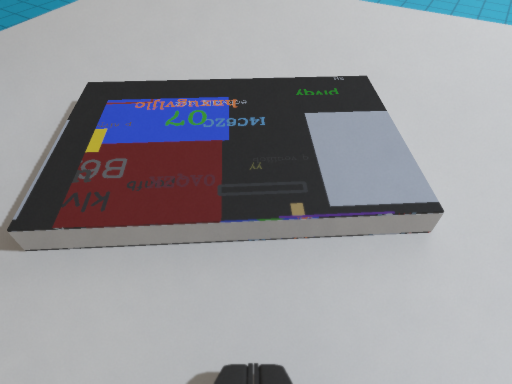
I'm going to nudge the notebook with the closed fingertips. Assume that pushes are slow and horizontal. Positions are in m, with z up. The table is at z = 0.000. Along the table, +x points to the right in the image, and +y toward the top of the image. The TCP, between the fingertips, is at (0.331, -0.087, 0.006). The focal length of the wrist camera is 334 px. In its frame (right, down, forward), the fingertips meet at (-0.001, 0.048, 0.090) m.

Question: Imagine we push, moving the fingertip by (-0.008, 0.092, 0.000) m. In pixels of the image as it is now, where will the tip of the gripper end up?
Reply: (235, 148)

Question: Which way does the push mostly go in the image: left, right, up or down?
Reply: up

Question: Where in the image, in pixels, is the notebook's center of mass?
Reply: (231, 145)

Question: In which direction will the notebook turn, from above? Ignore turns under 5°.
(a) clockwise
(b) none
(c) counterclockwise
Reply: b

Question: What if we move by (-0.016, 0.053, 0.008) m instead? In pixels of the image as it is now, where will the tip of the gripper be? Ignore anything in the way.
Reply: (209, 200)
